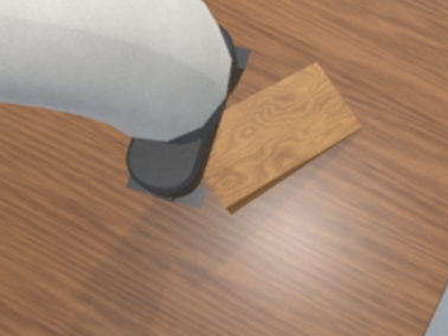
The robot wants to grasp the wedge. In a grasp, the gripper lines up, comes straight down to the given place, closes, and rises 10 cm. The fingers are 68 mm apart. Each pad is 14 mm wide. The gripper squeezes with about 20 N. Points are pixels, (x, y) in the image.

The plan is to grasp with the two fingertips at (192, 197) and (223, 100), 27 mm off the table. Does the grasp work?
No
